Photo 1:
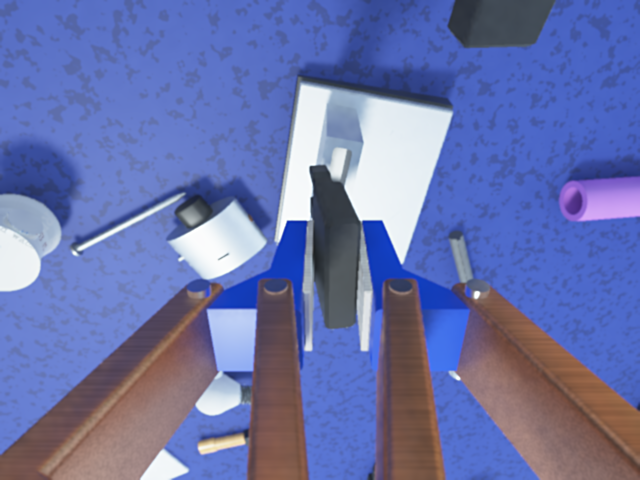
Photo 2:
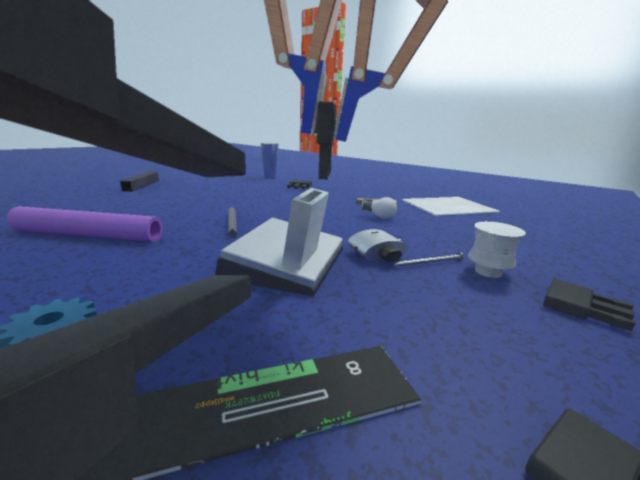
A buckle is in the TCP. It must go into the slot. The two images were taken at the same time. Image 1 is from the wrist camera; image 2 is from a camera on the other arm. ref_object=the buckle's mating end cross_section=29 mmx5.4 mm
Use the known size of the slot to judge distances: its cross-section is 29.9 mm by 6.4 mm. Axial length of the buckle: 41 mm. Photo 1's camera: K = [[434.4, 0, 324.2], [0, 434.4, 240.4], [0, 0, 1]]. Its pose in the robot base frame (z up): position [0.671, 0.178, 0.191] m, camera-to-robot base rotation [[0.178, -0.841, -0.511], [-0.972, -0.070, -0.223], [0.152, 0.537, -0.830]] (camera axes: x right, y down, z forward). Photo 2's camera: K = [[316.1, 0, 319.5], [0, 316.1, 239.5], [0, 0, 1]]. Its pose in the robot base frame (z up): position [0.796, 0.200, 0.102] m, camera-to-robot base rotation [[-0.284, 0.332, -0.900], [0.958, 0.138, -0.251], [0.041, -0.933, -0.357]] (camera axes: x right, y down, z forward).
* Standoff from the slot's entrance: 14.5 mm
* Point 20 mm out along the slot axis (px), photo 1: (336, 216)
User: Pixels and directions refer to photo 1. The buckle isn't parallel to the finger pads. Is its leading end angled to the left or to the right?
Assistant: Left
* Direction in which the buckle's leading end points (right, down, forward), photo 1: [-0.16, -0.53, 0.84]
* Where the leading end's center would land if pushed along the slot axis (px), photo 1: (318, 184)
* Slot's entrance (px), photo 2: (311, 195)
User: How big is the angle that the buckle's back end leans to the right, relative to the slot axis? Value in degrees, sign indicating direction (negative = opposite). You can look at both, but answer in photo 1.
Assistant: 9
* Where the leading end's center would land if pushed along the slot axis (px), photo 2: (320, 198)
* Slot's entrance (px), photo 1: (334, 189)
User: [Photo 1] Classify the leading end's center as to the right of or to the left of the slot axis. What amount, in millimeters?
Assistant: Left, 5.7 mm
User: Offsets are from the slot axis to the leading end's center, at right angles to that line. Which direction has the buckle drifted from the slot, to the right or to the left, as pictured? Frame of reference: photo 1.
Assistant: It has drifted to the left.
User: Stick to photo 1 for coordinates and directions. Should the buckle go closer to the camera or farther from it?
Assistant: Farther
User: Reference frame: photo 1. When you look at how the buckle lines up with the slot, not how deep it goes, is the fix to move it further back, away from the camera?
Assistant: Yes
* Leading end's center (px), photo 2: (325, 175)
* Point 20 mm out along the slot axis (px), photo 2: (317, 164)
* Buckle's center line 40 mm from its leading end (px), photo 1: (342, 279)
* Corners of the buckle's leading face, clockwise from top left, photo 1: (308, 165), (326, 164), (326, 237), (310, 239)
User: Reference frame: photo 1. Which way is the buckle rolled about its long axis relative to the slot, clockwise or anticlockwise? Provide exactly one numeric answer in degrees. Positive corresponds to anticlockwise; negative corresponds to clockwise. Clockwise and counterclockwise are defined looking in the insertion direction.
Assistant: 10
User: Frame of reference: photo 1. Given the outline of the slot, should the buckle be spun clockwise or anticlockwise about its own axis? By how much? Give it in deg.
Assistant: Clockwise, 10 degrees
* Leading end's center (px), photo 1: (317, 203)
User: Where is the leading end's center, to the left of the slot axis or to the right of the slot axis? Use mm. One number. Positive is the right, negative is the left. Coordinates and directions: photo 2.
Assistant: 5.6
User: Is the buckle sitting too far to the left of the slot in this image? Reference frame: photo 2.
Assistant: No
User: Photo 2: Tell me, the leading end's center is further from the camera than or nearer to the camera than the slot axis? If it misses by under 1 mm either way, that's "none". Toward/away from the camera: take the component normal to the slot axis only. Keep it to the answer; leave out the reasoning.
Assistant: Nearer
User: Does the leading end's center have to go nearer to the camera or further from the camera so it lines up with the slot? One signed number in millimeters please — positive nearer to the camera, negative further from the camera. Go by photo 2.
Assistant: -2.2
